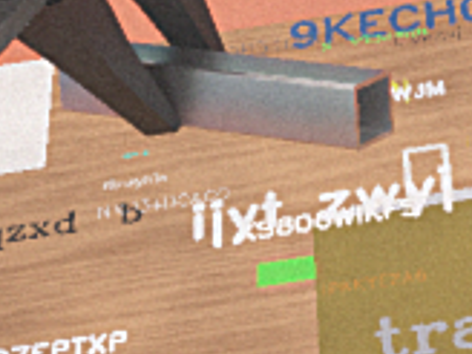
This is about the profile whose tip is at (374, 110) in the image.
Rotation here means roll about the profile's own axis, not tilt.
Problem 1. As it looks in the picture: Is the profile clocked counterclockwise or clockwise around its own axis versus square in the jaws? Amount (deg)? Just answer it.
Clockwise, 27°

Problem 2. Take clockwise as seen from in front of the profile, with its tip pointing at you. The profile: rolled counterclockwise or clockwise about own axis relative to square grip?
Clockwise

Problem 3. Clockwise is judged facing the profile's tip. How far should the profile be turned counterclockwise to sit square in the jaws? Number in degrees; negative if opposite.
27
